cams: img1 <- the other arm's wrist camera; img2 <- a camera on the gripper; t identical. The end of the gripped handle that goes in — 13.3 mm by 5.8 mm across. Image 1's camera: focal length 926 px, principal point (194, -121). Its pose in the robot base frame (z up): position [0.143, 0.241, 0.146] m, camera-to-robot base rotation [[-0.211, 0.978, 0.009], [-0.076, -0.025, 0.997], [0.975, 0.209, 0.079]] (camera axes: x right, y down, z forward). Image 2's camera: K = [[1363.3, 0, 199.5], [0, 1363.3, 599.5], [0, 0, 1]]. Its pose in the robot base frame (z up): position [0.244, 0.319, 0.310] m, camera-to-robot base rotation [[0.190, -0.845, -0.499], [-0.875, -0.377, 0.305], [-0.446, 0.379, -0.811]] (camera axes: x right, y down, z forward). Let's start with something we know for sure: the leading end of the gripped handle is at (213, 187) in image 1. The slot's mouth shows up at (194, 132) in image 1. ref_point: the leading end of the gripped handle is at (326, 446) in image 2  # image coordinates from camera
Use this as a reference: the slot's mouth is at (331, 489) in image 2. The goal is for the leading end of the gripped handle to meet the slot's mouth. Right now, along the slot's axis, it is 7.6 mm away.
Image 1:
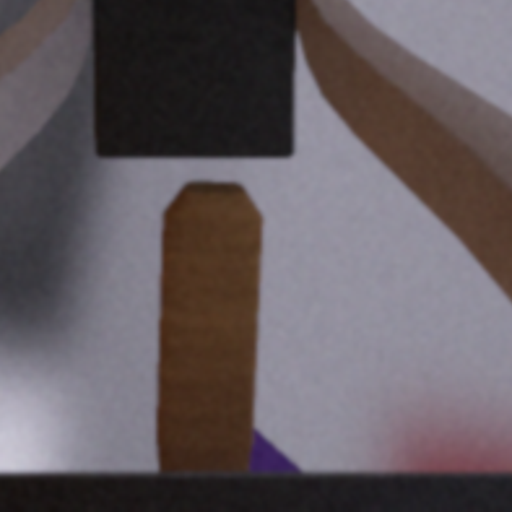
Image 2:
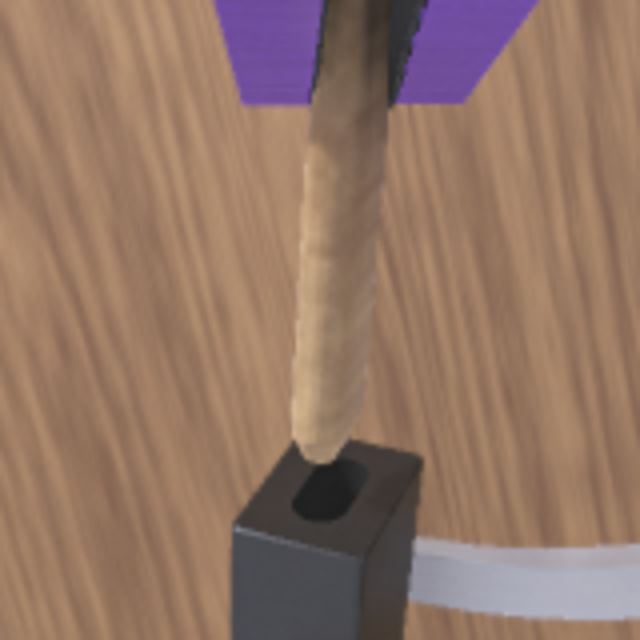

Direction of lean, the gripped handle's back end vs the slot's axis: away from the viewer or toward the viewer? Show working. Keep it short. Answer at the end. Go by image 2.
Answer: Leading end at (326, 446)
30 mm back along its center line: (343, 196)
If it were straight, that would be at (341, 200)
The difference has a component of 3.7 px away from the viewer
At about 3.85 px/mm, that's 3.7 / 3.85 = 1.0 mm
Its back end leans asin(1.0 / 30) = 2° that way, so its leading end points toward the viewer
Final answer: away
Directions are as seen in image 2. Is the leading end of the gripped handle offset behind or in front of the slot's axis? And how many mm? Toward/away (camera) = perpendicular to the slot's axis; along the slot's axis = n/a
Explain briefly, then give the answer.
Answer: Image 2: leading end at (326, 446), slot at (331, 489)
Image 1: leading end at (213, 187), slot at (194, 132)
Let g be the gap along the axis, d the offset away from image 2's camera, and s the offset to the right in image 2
s ≈ -0.9 mm
In image 2 it looks 4.9 mm out along the axis: 0.83 g + 0.56 d = 4.9
In image 1 it looks 2.6 mm across the axis (right is positive): -0.95 d - 0.31 s = 2.6
Solving: g = 7.6 mm, d = -2.4 mm
Final answer: 2.4 mm in front
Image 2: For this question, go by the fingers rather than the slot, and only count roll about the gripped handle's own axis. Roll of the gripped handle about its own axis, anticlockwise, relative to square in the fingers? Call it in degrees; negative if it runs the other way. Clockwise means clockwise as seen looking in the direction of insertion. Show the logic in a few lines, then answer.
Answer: Across its leading end, its midline runs from (312, 443) to (340, 449)
Square in the fingers, that would run from (311, 446) to (341, 446)
So it's rolled about 22° clockwise
Final answer: -22
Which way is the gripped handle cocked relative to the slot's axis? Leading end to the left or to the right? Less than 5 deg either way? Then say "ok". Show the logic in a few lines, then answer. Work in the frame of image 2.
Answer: Leading end at (326, 446)
30 mm back along its center line: (343, 196)
If it were straight, that would be at (341, 200)
The difference has a component of 1.9 px to the right
At about 9.69 px/mm, that's 1.9 / 9.69 = 0.2 mm
Its back end leans asin(0.2 / 30) = 0° that way
Final answer: ok
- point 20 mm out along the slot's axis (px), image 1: (194, 276)
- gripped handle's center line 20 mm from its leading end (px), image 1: (208, 328)
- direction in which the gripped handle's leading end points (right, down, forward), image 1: [0.03, -0.99, -0.14]
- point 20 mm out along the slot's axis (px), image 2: (340, 342)
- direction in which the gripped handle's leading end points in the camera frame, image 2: [0.00, 0.80, 0.60]
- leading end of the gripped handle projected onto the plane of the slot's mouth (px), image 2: (323, 499)
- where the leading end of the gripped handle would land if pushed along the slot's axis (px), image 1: (214, 132)
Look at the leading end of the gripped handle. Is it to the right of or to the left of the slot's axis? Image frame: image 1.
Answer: right
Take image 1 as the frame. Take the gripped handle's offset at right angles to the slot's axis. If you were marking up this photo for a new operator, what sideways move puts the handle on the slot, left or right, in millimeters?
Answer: Left, 2.6 mm
